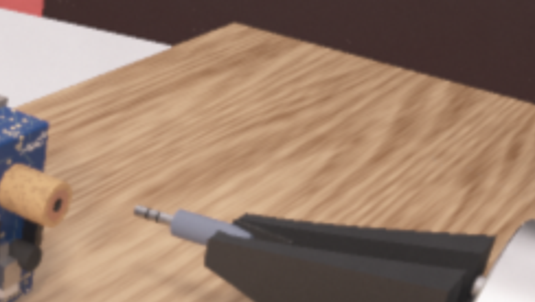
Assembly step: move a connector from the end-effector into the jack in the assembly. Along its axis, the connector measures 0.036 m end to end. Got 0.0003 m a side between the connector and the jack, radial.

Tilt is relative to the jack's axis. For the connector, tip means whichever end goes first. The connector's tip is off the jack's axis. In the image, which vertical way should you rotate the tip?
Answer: Up
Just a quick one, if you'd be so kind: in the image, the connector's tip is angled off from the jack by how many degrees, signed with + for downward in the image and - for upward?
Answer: +5°
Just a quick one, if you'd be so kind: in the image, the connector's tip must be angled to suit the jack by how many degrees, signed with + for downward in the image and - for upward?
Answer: -5°
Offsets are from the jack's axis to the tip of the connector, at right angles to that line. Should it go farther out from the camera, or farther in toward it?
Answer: Farther in toward the camera, 42.6 mm.
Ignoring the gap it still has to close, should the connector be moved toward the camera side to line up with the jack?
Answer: Yes
